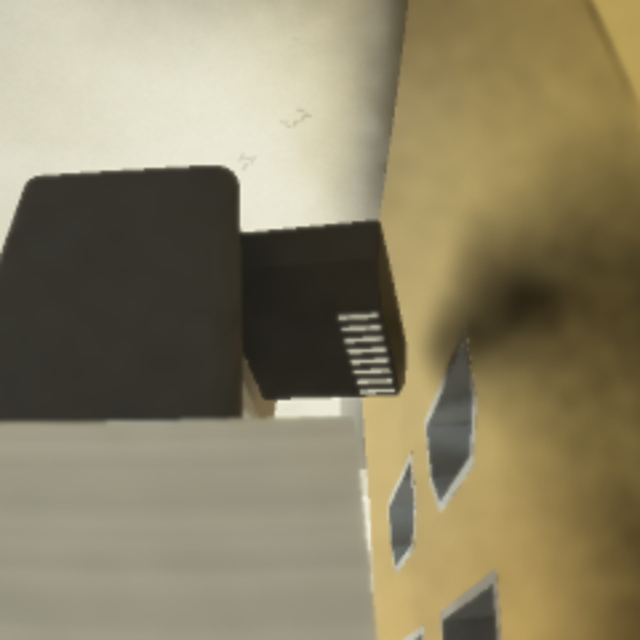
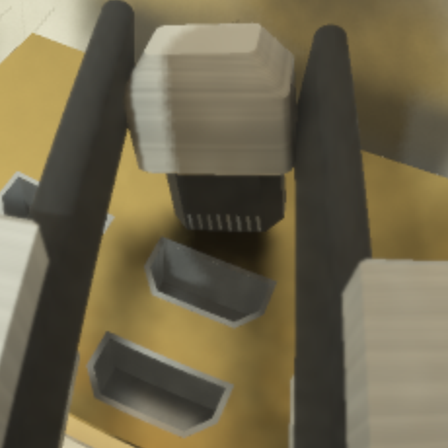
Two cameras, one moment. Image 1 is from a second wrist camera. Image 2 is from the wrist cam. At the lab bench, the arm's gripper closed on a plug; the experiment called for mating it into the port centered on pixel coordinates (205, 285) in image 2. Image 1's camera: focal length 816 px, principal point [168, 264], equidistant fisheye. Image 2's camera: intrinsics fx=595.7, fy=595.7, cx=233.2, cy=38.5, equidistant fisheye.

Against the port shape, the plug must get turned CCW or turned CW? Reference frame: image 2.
CW
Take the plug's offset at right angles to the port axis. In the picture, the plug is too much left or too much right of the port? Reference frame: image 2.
Too much right
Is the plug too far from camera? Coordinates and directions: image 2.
Yes
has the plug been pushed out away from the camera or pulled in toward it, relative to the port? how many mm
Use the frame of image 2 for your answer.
pushed out away from the camera, 12 mm
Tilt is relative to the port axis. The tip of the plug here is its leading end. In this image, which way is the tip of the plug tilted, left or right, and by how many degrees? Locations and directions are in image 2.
Right, 13 degrees
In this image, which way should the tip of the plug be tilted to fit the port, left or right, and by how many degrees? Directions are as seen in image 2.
Left, 13 degrees
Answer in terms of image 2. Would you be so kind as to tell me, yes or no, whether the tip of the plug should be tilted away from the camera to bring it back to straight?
Yes
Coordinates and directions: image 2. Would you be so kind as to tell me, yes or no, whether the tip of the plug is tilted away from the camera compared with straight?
No
